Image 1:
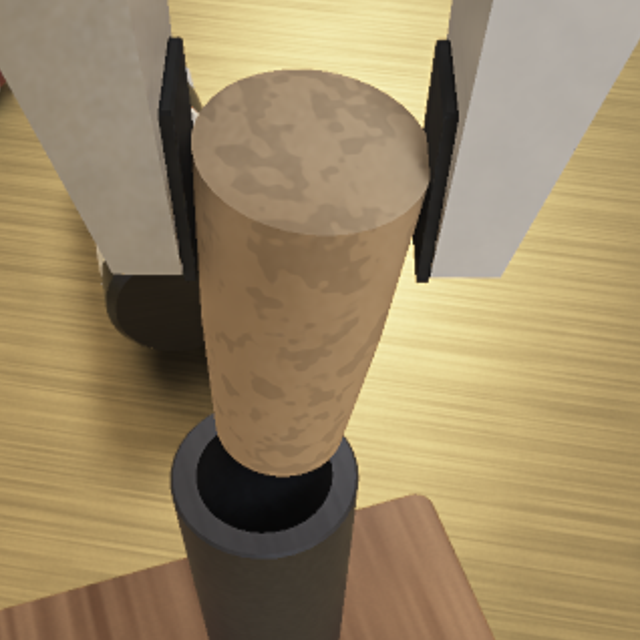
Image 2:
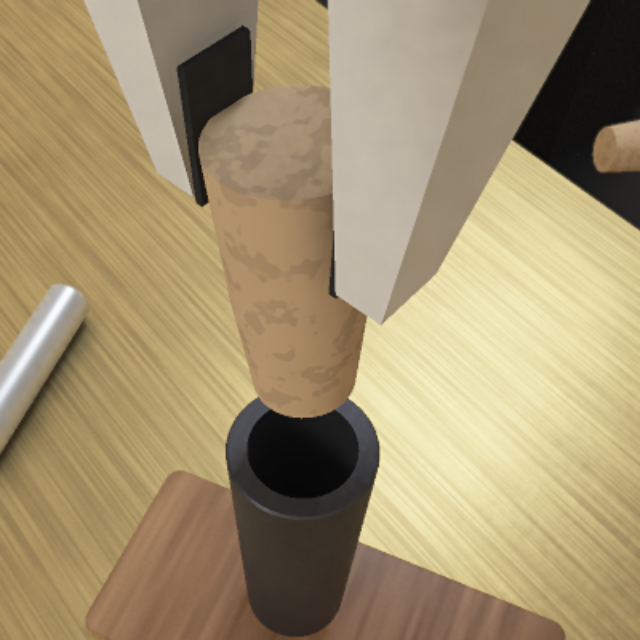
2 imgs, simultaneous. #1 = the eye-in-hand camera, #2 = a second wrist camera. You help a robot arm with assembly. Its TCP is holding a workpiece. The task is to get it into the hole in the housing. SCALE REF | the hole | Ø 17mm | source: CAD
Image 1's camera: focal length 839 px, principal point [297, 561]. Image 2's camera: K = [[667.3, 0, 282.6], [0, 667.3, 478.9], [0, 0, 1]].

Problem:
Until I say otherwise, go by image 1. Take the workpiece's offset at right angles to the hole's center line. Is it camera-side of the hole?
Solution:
Yes.

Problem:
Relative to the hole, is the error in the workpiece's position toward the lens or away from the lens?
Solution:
Toward the lens

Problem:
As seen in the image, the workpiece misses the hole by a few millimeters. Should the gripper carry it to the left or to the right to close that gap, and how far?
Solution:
To the left, 2.1 mm

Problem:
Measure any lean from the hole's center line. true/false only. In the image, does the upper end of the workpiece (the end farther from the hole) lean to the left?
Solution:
false

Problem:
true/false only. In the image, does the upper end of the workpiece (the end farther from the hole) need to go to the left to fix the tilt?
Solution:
true

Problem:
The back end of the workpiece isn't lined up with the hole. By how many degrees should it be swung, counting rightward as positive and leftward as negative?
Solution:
-5°
